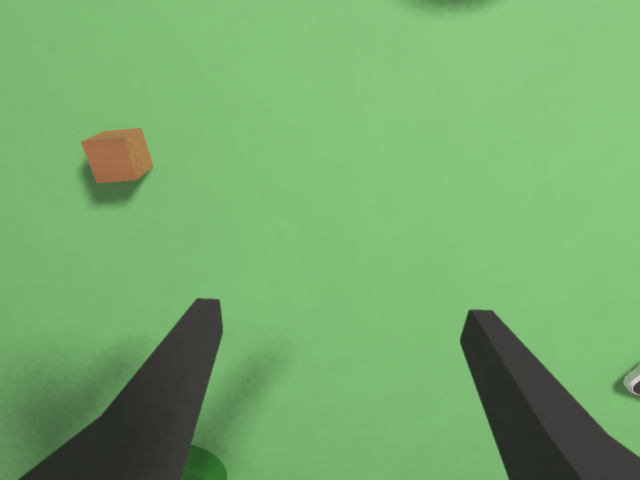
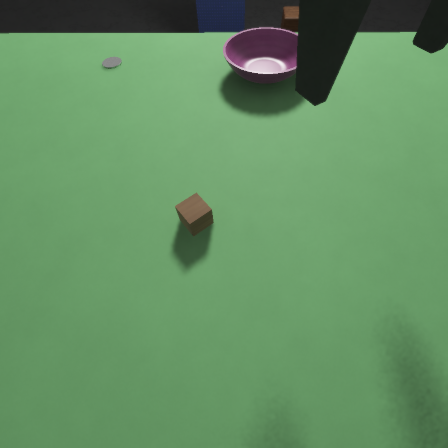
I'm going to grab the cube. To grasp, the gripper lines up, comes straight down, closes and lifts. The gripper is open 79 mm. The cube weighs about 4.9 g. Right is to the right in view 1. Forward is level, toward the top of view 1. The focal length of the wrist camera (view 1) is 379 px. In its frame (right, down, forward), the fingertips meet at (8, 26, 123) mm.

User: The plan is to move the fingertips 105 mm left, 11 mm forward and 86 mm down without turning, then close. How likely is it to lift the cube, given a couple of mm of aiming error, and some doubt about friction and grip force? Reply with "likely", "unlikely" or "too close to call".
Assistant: too close to call

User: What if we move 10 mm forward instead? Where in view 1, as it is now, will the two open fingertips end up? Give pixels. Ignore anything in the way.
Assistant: (217, 291) and (470, 302)

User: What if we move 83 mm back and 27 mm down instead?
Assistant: (256, 407) and (415, 413)
